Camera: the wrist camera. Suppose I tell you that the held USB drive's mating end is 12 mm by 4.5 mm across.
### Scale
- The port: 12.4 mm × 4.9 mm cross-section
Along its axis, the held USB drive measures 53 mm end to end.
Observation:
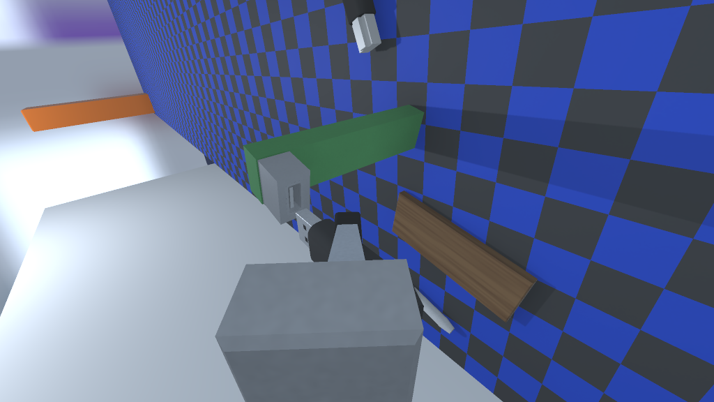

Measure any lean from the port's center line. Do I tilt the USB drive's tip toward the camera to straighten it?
Yes.
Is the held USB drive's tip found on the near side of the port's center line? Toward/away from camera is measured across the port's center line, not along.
no
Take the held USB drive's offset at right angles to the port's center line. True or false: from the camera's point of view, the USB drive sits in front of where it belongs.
False
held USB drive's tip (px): (302,223)
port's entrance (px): (295,198)
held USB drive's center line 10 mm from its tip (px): (317,236)
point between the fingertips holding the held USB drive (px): (349,256)
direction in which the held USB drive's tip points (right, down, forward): [-0.63, -0.39, 0.67]
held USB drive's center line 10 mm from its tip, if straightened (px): (318,241)
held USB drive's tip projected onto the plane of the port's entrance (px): (293,212)
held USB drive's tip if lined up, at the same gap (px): (305,209)
